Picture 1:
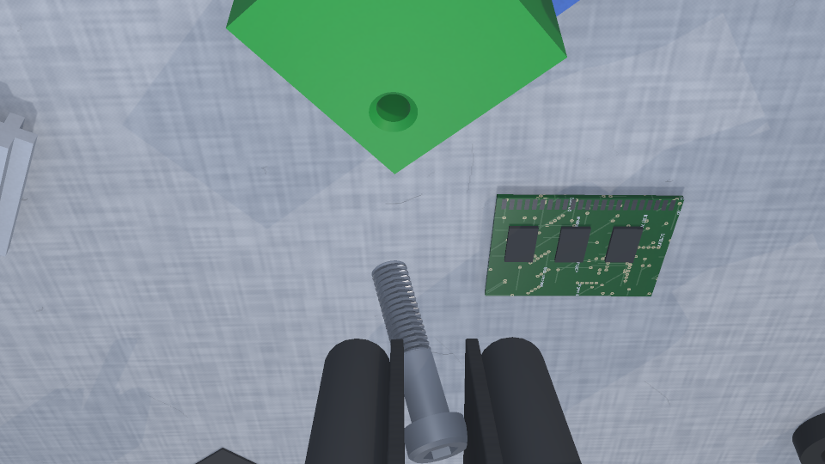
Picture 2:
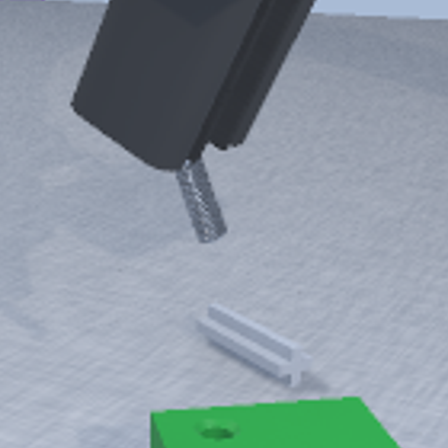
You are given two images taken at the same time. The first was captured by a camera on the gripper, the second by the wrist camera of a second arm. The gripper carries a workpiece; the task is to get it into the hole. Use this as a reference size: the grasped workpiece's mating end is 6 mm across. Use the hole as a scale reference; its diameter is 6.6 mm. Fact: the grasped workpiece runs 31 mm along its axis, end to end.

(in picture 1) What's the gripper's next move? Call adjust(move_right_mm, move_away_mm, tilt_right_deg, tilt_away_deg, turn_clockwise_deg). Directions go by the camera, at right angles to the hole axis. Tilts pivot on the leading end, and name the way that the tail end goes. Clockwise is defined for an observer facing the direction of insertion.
adjust(0.6, -2.6, -14, -15, 0)
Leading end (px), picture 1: x=388, y=269
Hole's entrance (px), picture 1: x=393, y=112
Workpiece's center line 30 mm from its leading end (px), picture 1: x=439, y=447
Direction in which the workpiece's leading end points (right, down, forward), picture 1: [-0.25, -0.84, 0.49]
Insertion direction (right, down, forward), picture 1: [-0.01, -0.70, 0.71]
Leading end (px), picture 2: x=213, y=236
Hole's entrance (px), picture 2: x=217, y=428
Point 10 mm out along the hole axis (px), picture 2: x=218, y=383
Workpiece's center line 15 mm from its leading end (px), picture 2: x=187, y=162
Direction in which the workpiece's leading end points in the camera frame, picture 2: [0.35, 0.80, 0.49]
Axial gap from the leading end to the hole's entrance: 39 mm
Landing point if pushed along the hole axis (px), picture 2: x=207, y=424
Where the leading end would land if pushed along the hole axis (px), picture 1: x=390, y=123
